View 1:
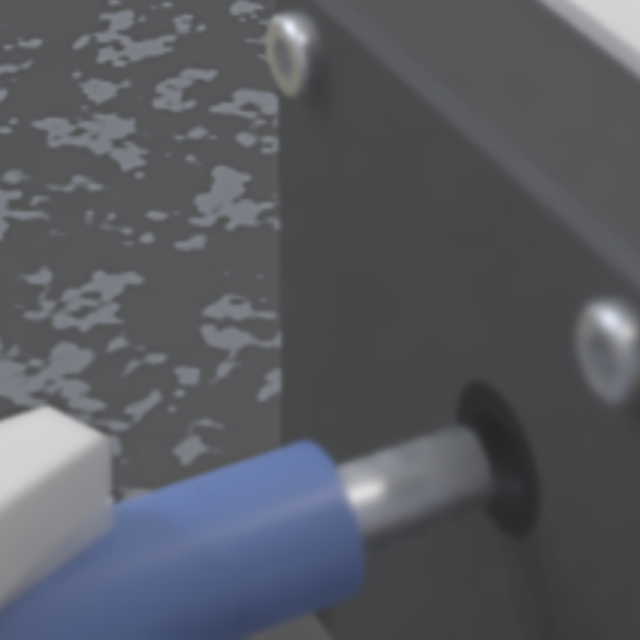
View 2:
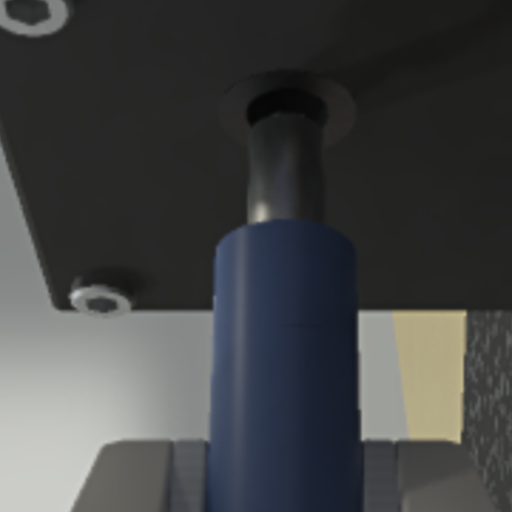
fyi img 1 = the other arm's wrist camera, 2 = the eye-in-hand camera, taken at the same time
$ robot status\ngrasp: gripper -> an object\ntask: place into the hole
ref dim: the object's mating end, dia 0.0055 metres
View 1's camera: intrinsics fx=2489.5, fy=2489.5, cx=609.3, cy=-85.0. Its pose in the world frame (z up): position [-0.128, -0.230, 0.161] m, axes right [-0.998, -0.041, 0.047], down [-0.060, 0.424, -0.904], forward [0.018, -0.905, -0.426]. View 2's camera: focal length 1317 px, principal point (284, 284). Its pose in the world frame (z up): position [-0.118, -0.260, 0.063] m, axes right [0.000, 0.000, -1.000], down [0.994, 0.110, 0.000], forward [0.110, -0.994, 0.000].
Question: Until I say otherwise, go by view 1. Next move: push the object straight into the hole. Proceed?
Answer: Yes. It's lined up and straight, so slide it straight in.

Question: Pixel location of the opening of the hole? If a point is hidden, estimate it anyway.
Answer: (497, 459)

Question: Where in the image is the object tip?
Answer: (480, 464)

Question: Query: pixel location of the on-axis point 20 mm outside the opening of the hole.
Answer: (208, 563)

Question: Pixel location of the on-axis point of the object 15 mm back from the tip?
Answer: (266, 541)

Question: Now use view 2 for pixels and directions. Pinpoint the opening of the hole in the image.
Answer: (287, 113)

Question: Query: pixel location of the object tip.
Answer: (286, 127)

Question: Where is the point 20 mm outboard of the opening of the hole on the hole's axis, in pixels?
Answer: (287, 357)

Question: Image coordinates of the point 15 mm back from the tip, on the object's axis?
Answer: (285, 307)

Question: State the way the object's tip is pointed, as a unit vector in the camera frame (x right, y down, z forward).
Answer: [0.01, -0.87, 0.49]

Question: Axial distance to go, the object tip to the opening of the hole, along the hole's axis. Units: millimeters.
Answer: 1.2 mm

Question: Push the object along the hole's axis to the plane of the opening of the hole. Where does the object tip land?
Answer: (286, 113)

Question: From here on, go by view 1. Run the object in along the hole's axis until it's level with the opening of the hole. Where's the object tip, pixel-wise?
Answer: (497, 458)
